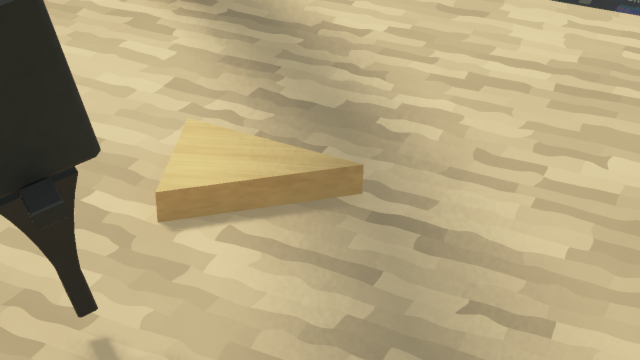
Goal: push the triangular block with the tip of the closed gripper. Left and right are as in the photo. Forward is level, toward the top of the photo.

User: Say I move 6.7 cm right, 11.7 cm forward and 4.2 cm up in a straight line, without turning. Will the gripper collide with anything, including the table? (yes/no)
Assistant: no
